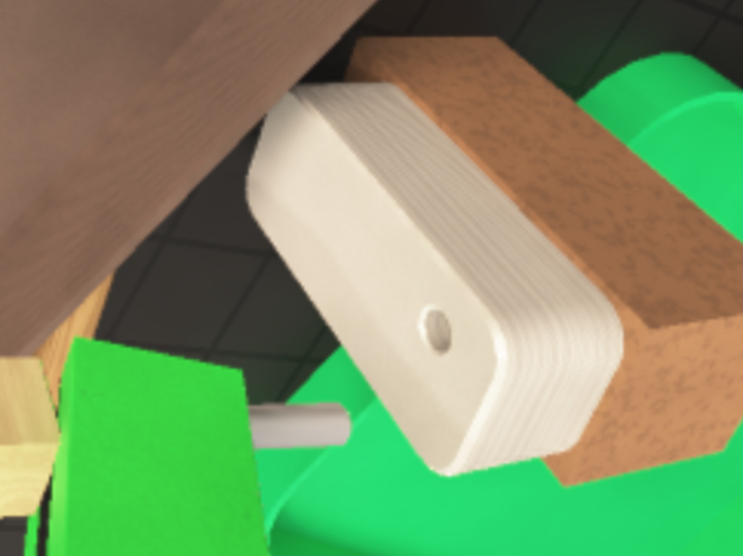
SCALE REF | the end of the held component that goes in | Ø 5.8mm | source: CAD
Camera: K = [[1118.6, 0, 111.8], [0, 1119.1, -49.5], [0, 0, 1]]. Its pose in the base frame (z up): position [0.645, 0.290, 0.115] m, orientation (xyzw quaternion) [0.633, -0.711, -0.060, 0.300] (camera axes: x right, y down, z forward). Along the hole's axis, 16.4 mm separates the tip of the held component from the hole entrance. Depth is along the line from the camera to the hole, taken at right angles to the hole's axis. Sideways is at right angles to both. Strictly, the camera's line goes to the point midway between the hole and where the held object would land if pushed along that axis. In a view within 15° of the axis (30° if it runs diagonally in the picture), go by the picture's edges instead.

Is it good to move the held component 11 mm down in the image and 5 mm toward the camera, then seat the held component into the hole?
Not yet. That move goes the wrong way. Tilt the held component's tail end 6.2 deg down in the image, pivoting on its tip. Move the held component 11 mm up in the image and 5 mm toward the camera. Then guide it straight in.

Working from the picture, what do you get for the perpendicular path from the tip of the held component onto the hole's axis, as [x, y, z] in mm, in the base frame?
[10.4, -2.6, -5.2]

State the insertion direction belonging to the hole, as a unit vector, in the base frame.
[-0.24, -0.97, 0.00]

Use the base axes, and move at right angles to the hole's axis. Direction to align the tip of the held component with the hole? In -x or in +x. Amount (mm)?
10 mm +x

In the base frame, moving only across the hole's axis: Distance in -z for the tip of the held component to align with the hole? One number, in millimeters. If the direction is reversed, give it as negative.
+5

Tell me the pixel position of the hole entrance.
(435, 330)

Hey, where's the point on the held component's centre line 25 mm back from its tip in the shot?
(192, 429)

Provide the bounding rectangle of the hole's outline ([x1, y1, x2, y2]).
[421, 308, 449, 352]

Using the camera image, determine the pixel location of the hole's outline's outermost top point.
(429, 308)

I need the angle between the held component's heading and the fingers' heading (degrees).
71.8

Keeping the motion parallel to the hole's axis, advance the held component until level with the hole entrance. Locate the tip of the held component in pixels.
(432, 407)
